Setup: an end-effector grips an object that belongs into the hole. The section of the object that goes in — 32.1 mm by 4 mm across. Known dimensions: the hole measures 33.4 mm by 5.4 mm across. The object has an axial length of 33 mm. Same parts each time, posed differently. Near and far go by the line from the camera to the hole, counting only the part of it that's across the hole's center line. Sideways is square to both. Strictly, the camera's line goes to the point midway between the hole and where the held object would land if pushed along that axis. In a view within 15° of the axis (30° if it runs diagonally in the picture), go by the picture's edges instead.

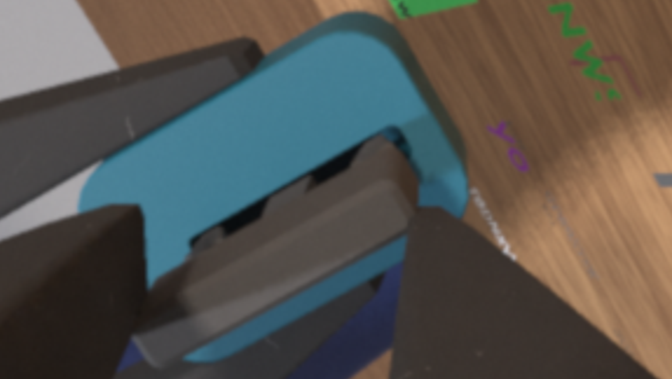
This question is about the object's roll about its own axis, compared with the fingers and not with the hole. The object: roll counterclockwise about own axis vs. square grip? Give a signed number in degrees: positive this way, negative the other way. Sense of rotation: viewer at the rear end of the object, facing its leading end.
30.4
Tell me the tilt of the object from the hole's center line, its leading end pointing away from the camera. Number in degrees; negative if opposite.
-0.2

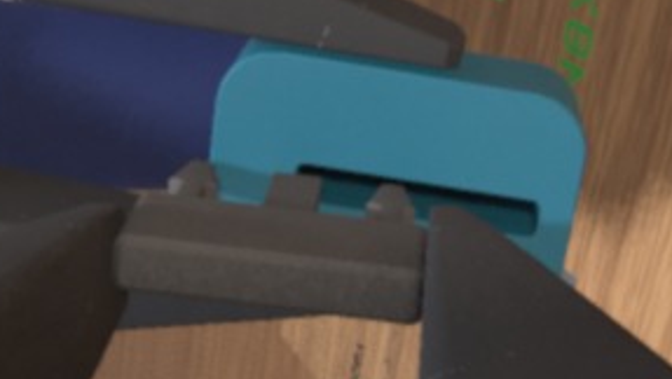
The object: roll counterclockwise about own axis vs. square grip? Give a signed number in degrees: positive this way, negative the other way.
-7.3

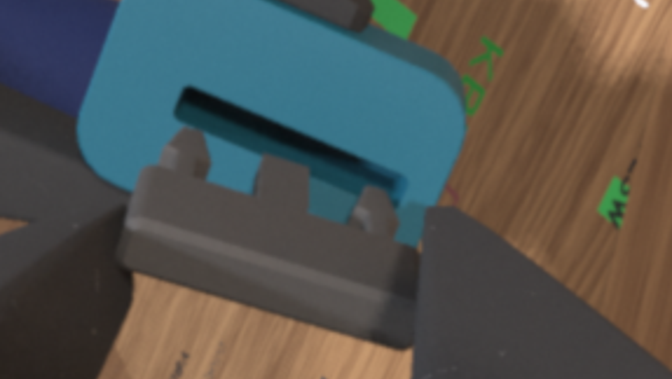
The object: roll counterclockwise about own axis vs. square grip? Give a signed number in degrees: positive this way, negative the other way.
-21.1
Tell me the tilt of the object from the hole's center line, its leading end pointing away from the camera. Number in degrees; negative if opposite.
-6.8

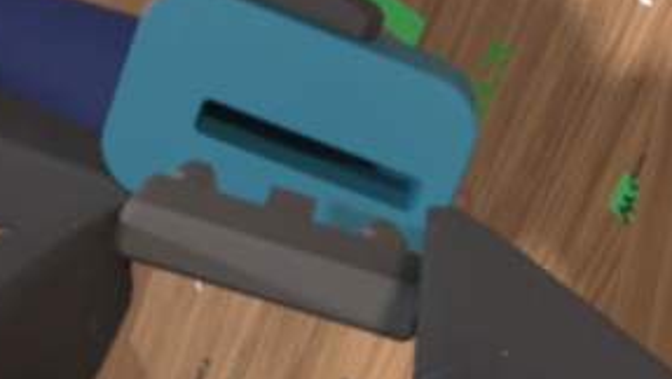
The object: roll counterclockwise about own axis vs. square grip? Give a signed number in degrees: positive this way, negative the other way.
-18.0
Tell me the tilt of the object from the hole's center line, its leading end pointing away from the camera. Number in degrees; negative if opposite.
2.4

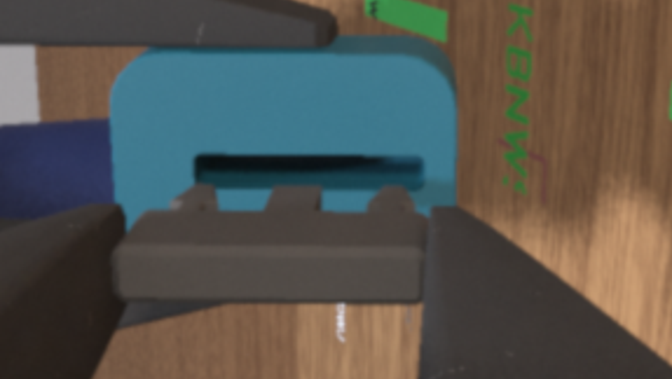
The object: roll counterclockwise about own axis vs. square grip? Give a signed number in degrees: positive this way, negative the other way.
0.0
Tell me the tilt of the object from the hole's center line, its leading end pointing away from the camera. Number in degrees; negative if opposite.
0.0

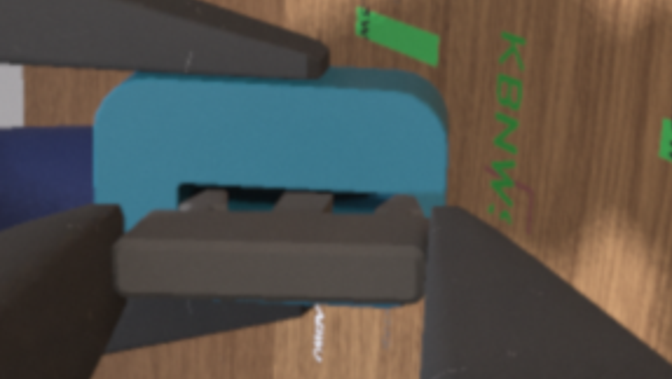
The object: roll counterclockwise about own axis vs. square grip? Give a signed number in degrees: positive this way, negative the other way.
-0.1
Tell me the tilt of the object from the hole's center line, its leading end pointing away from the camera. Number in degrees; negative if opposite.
0.7
